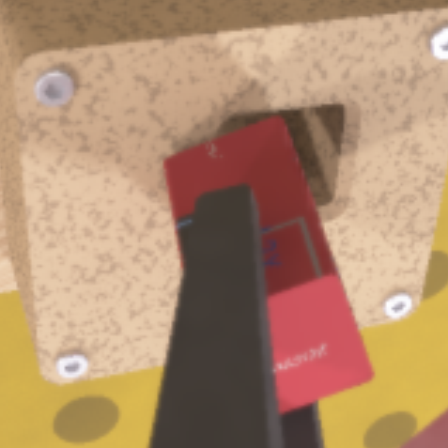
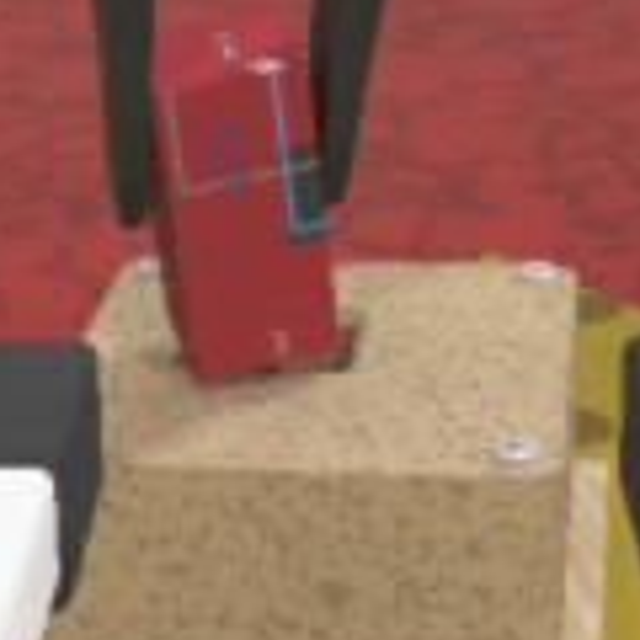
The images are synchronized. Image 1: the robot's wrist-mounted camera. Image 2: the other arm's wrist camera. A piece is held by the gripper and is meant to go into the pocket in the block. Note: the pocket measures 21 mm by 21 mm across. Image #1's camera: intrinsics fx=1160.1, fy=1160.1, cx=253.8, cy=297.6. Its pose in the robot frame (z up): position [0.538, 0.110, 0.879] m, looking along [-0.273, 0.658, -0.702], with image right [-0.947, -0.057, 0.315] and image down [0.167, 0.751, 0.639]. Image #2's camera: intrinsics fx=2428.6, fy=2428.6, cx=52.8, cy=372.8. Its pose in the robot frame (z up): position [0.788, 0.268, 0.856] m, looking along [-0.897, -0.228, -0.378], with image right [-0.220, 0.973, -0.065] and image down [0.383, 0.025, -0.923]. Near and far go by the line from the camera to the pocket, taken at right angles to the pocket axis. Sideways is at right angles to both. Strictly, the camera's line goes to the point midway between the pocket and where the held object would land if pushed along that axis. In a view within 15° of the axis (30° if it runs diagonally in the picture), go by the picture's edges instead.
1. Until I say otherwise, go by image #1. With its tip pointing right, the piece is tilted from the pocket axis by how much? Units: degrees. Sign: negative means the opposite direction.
7
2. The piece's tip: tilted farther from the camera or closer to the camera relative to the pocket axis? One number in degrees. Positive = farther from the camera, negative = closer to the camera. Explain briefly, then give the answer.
Tip at [241, 186]
30 mm back along its center line: [272, 300]
If it were straight, that would be at [306, 307]
The difference has a component of 19.9 px closer to the camera
At about 4.87 px/mm, that's 19.9 / 4.87 = 4.1 mm
Its tail end leans asin(4.1 / 30) = 8° that way, so its tip points farther from the camera
Answer: 8
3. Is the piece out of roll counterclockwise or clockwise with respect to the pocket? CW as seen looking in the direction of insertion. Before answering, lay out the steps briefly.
Across its tip, its midline runs from [183, 208] to [300, 164]
Matched to the pocket, that would run from [179, 189] to [303, 184]
So it's rolled about 21° counterclockwise
Answer: counterclockwise
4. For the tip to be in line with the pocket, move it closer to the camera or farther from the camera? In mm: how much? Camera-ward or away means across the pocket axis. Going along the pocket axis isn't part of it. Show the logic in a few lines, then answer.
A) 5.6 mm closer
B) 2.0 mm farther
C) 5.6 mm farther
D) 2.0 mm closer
Image #1: tip at [241, 186], pocket at [286, 169]
Image #2: tip at [252, 330], pocket at [274, 337]
Let g be the gap along the axis, d the offset away from image #1's camera, and s the offset to the right in image #1
s ≈ -7.7 mm
In image #1 it looks -1.3 mm out along the axis: 0.65 g + 0.76 d + 0.02 s = -1.3
In image #2 it looks 1.1 mm out along the axis: 0.93 g + 0.12 d + 0.35 s = 1.1
Solving: g = 4.8 mm, d = -5.6 mm
Answer: C
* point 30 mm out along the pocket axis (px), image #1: [353, 283]
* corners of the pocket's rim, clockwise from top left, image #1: [228, 124], [351, 107], [338, 211], [223, 229]
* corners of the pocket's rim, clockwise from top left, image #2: [211, 309], [358, 311], [341, 368], [186, 364]
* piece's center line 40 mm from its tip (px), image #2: [213, 61]
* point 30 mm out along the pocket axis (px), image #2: [267, 130]
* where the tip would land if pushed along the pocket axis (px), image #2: [253, 363]
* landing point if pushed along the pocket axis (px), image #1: [232, 170]
